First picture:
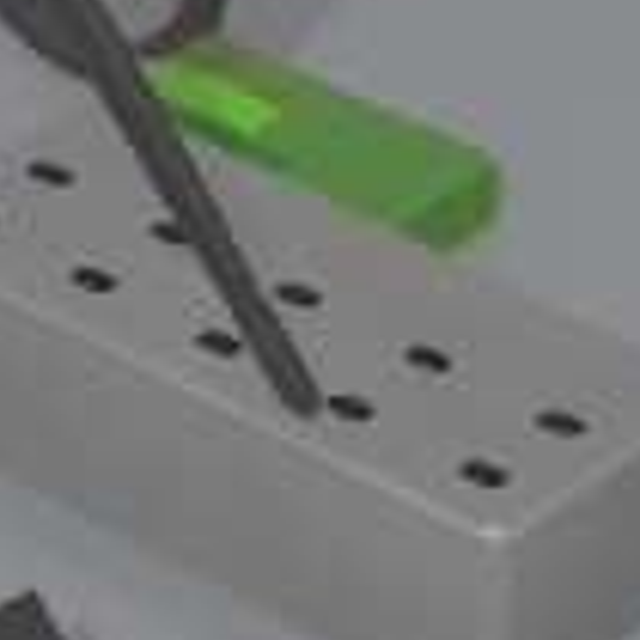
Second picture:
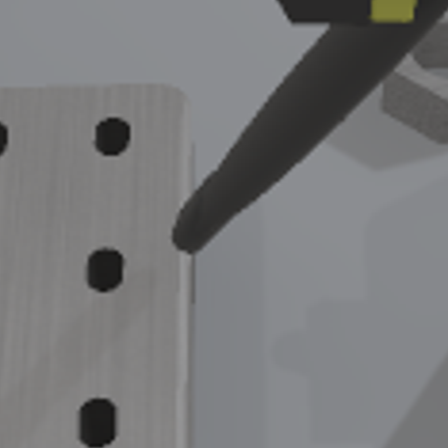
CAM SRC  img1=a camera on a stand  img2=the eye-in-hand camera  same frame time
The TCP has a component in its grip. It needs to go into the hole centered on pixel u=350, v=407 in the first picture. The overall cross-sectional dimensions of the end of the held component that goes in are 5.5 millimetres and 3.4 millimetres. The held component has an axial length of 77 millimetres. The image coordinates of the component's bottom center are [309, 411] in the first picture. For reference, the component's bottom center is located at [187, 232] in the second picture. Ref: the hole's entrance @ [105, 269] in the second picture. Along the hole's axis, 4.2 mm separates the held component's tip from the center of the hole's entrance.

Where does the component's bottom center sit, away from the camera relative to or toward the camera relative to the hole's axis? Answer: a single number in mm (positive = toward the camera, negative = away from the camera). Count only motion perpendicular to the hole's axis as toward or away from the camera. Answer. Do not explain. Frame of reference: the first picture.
7
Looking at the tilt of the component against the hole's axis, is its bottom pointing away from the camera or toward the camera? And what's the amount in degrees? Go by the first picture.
toward, 6°
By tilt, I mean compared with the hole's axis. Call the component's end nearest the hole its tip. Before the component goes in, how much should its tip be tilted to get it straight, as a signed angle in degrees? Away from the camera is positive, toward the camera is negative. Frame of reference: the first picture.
+6°
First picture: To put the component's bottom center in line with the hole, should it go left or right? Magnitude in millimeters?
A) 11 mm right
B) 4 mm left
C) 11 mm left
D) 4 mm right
D
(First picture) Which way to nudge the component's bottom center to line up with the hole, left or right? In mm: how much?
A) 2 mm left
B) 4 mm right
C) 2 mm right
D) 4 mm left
B
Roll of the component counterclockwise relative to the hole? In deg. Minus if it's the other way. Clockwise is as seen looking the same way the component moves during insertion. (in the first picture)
-16
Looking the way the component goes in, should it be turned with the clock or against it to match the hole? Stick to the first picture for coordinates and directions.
Against it
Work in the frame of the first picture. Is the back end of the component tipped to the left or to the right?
left
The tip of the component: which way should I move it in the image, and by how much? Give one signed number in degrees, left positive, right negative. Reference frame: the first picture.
28°
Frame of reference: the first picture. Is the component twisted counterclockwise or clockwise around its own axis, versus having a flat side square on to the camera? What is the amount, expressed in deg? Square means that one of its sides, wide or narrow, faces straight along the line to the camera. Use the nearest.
Can't tell exactly from this view: somewhere between 5° counterclockwise and 54° counterclockwise. A closer look or another angle would help.
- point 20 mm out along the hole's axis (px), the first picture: [354, 247]
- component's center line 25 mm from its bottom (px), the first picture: [198, 218]
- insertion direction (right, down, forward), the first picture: [-0.03, 0.88, 0.47]
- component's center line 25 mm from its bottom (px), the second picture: [253, 161]
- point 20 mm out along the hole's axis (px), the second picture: [90, 133]
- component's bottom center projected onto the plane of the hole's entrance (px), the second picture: [188, 258]
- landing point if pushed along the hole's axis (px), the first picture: [308, 444]
